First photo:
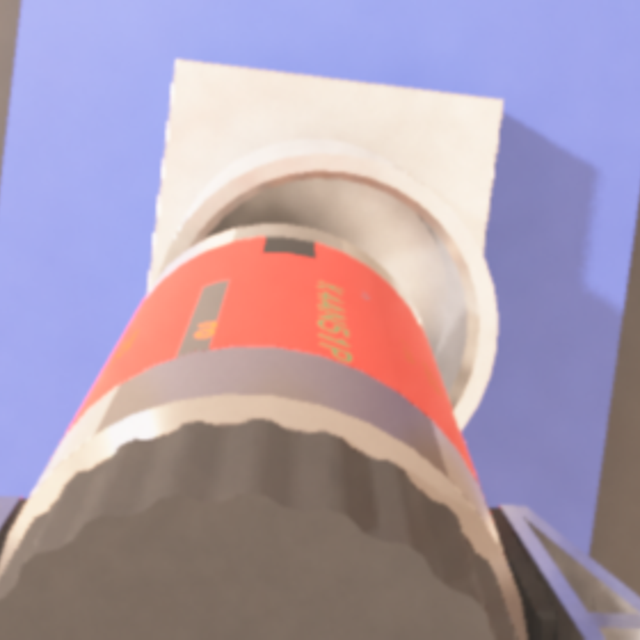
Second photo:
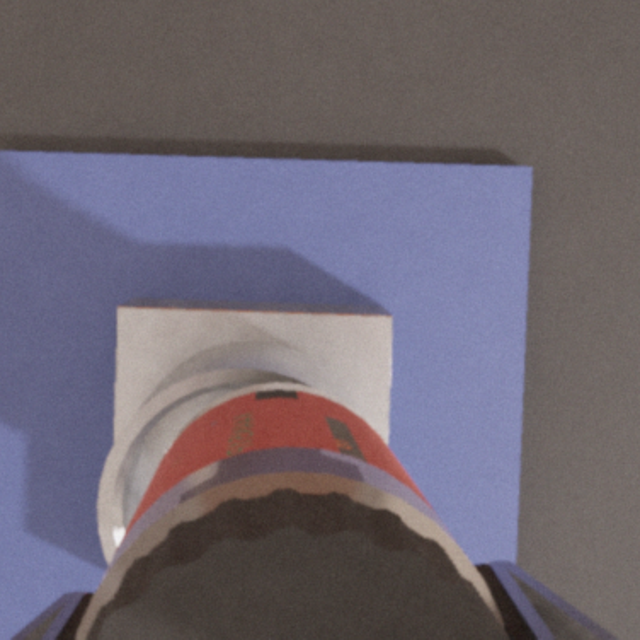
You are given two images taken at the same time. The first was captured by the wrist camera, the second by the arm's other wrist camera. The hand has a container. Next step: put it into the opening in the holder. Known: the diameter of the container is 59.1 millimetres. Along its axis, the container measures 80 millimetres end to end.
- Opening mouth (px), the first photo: (323, 325)
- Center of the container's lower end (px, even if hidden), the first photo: (277, 366)
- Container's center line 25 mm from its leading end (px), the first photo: (270, 439)
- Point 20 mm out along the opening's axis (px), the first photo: (332, 363)
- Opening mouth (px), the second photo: (241, 512)
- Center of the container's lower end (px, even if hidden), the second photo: (277, 508)
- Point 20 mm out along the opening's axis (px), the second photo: (234, 556)
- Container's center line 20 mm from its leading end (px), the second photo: (280, 546)
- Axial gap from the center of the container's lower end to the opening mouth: 10 mm
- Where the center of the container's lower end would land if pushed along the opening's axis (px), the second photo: (278, 490)
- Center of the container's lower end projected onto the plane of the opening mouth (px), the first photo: (276, 348)

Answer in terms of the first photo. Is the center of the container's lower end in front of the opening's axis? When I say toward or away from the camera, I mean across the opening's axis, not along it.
No

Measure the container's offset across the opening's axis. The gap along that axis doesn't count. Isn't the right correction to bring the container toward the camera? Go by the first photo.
Yes

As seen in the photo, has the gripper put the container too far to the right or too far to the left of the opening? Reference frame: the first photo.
It has put it too far to the left.

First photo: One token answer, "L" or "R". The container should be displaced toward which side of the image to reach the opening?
R

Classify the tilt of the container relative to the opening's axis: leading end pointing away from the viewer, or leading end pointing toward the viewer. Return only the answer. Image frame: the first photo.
Toward

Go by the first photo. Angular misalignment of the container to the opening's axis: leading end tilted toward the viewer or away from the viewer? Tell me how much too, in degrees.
4.0° toward

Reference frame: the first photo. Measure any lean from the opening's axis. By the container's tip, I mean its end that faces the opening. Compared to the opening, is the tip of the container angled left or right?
Right.

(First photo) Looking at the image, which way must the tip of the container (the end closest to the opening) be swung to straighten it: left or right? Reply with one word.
left

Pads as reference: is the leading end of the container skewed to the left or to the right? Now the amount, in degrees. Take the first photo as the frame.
3.5° right
